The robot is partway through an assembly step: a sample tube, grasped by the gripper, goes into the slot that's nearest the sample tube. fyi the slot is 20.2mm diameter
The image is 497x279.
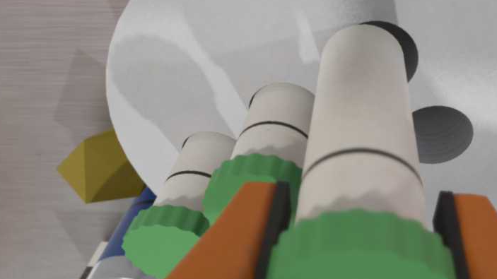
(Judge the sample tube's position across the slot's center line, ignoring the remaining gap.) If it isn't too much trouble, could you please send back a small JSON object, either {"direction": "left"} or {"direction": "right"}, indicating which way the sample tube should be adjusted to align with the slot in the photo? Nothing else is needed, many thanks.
{"direction": "right"}
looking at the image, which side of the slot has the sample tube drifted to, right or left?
left
